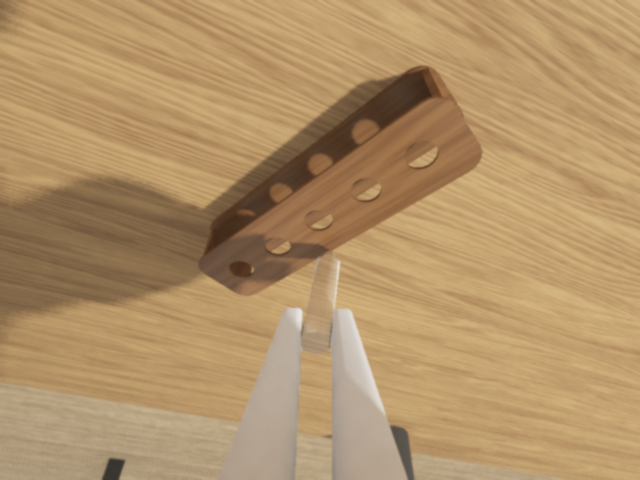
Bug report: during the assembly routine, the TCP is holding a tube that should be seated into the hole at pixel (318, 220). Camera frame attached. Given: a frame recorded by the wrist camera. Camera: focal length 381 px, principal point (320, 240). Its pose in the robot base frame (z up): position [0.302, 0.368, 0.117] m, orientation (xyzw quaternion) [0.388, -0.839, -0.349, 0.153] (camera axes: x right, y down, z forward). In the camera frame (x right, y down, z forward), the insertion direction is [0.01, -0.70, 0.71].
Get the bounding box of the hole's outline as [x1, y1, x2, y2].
[304, 209, 332, 231]
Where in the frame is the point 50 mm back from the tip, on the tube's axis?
(319, 318)
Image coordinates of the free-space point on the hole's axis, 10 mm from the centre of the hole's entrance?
(318, 236)
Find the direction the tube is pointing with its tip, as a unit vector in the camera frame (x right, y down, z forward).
[0.10, -0.47, 0.88]
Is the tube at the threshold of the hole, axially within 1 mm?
Yes
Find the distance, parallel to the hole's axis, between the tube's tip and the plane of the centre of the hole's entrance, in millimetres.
0.6 mm
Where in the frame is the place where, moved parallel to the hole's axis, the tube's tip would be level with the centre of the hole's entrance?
(329, 252)
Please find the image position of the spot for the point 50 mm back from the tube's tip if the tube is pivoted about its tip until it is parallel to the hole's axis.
(330, 344)
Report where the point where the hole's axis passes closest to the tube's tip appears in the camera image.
(318, 221)
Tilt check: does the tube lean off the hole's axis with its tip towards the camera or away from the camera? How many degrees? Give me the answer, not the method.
Away, 17°
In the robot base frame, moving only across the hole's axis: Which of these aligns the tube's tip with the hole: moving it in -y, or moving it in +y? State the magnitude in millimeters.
-y, 9.3 mm
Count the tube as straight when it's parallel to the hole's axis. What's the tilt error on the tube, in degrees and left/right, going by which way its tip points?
5° right
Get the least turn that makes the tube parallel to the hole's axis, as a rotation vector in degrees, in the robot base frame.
[-7, -16, 0]
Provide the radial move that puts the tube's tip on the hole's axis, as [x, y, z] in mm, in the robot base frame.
[19.3, -9.3, 0.0]
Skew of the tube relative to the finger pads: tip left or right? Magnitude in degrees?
Right, 5°
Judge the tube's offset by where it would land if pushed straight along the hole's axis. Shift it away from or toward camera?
Toward
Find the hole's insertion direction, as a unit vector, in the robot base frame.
[0.00, 0.00, -1.00]
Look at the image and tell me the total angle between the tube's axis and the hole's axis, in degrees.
18°
